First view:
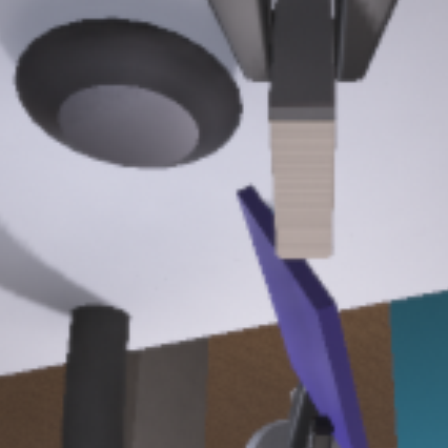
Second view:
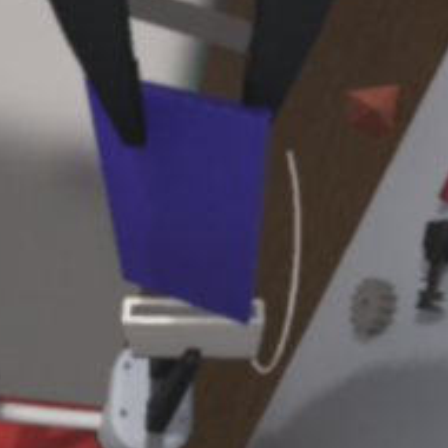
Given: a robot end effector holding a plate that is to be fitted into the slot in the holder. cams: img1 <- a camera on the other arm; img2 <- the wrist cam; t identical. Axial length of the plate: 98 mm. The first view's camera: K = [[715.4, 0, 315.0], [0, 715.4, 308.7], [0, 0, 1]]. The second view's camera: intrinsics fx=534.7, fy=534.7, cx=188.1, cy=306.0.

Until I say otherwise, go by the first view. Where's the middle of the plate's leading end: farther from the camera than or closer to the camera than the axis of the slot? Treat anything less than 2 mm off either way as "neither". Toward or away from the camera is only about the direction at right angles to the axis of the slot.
closer

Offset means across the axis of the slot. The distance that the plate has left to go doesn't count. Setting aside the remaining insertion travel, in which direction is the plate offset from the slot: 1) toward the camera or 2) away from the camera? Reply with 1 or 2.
1

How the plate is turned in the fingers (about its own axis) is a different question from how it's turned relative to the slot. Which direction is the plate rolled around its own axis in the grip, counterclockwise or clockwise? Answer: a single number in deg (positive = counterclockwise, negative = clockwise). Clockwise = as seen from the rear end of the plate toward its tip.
-25.9

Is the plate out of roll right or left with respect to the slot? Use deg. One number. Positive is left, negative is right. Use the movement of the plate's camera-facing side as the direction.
-25.7

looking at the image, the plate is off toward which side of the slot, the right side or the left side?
the left side

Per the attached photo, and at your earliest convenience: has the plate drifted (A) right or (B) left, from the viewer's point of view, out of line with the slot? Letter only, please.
B

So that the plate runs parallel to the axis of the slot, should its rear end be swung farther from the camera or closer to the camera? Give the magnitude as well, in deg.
1.9° farther

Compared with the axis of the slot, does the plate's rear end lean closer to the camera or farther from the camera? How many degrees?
1.9° closer

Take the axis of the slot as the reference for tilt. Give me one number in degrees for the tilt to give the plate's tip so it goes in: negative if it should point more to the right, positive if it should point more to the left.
-9.5°

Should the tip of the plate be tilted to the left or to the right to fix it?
The tip should be tilted to the right.
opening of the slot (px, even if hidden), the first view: [305, 167]
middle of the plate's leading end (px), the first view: [281, 241]
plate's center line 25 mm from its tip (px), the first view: [296, 296]
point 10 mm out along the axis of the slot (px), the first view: [306, 194]
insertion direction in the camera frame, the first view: [0.00, -0.64, -0.77]
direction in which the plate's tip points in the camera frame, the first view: [-0.17, -0.65, -0.74]
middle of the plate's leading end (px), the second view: [185, 297]
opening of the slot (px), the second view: [193, 310]
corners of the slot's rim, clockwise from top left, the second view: [130, 303], [256, 304], [257, 316], [129, 315]
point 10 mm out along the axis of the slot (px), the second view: [193, 300]
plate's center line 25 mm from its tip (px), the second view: [183, 258]
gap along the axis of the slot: 25 mm
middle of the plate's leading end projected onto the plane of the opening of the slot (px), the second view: [186, 323]
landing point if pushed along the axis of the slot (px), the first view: [277, 175]

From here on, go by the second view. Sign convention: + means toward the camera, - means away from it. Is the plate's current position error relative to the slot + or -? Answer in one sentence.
The error is +.
